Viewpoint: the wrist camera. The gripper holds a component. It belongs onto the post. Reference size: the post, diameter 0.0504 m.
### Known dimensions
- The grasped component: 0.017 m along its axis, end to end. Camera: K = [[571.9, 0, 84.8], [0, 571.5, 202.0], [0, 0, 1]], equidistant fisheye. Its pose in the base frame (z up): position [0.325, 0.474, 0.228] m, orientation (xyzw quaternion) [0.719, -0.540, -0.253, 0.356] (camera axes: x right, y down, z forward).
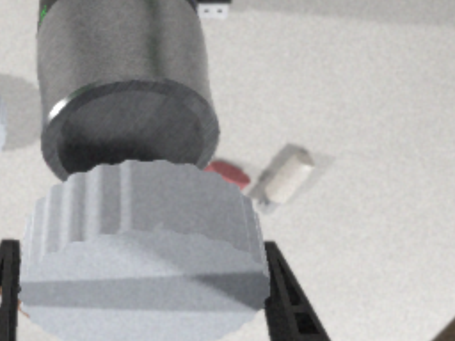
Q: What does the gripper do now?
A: Tilt the component's back end 3° right, pivoting on its leading end. Shift the component 0.5 mm left and 2.0 mm away from the camera. Then slide it straight on.
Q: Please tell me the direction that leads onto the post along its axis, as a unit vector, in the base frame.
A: [0.00, 0.00, -1.00]
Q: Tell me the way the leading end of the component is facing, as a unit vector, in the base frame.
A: [0.01, -0.05, -1.00]
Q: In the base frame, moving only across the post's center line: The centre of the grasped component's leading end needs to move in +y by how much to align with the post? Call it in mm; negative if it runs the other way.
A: -0.3
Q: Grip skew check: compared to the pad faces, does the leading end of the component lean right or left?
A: right
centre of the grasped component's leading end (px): (142, 239)
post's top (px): (131, 147)
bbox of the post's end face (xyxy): [44, 80, 216, 201]
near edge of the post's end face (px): (123, 80)
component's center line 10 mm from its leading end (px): (143, 275)
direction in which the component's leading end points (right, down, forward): [0.03, -0.78, 0.62]
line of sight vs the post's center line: 47°
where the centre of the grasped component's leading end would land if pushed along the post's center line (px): (132, 142)
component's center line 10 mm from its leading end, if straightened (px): (145, 275)
